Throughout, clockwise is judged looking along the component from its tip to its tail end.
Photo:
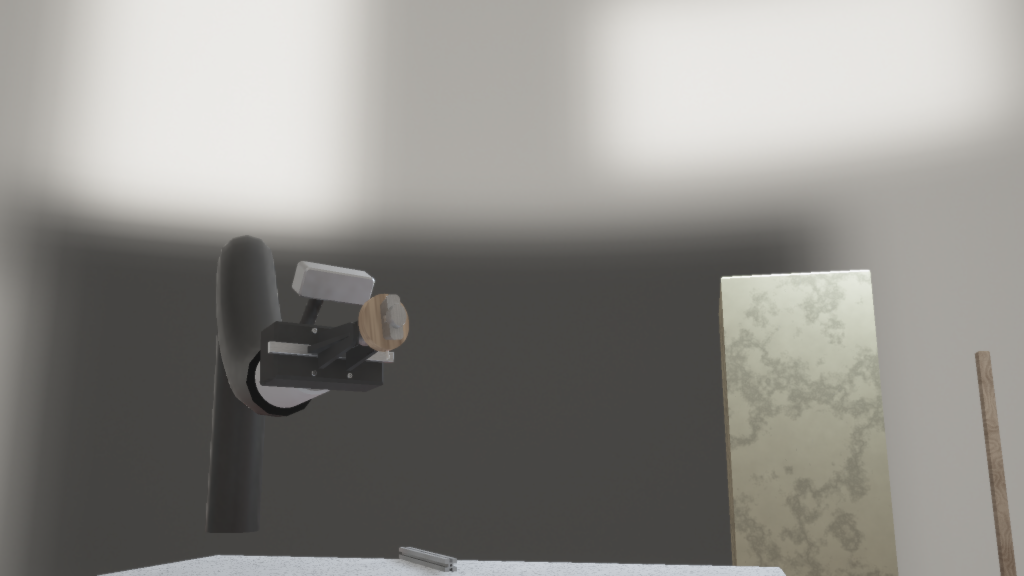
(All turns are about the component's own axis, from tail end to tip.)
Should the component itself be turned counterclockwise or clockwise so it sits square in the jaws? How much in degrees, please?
clockwise, 5°
